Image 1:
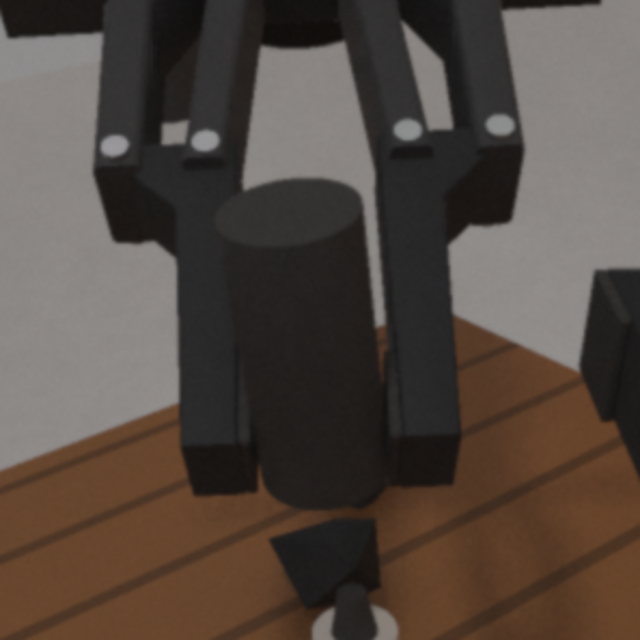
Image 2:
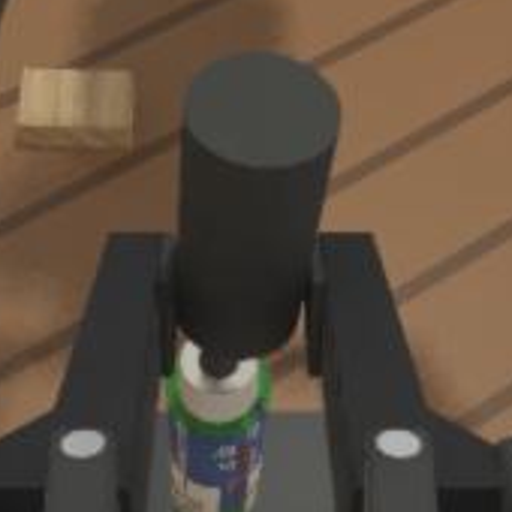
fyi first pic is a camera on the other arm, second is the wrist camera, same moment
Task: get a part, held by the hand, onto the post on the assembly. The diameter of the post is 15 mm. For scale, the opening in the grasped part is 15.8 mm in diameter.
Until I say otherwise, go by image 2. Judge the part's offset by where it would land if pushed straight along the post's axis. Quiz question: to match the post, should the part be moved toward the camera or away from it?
Away from it
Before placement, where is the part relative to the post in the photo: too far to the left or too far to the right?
It's too far to the right.
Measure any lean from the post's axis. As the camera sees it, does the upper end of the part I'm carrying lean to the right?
Yes
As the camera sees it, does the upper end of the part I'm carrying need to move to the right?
No
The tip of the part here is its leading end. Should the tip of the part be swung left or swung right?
It should be swung right.
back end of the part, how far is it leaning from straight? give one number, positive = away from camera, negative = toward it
+7°
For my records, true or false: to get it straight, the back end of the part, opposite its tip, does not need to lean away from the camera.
True
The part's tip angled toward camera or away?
toward
